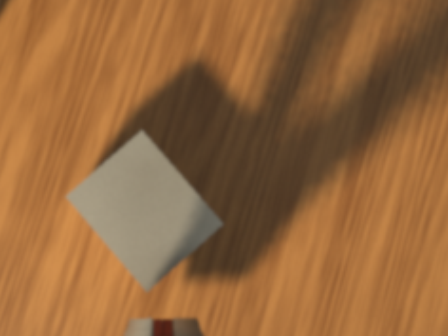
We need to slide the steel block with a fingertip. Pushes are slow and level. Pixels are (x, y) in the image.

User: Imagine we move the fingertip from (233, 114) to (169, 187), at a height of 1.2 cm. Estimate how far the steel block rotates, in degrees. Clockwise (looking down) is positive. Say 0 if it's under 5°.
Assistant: 0
